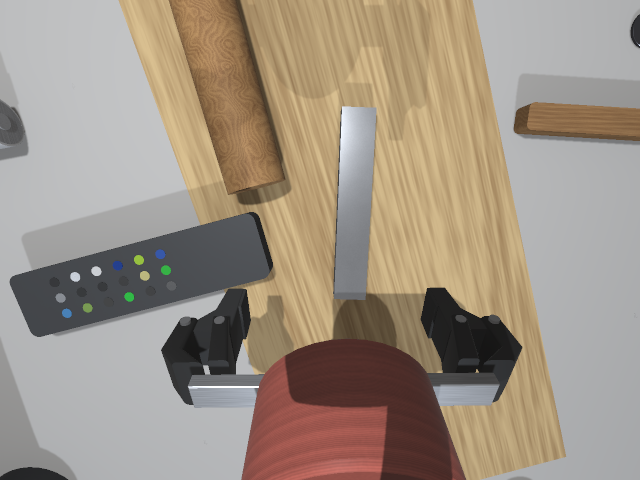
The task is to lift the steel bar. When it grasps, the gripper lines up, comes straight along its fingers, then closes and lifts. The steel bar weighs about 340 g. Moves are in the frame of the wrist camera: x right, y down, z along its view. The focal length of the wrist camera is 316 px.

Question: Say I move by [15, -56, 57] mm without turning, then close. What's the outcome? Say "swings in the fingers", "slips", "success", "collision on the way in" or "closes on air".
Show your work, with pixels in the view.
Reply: Open fingertips: [288, 210] and [418, 210]
Their height above the table: 12 mm
Way in: clear.
The fingers overlap it by 5 mm from their tips.
Width at the pads: 23 mm
Once gripped, the pads press on it head-on.
Weight: about 340 g
Center of mass: [353, 207]
The pads can hold that.
Answer: success

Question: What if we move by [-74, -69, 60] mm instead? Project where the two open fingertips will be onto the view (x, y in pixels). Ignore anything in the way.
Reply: [166, 193] and [295, 193]

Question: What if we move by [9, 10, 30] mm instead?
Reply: [274, 311] and [422, 310]
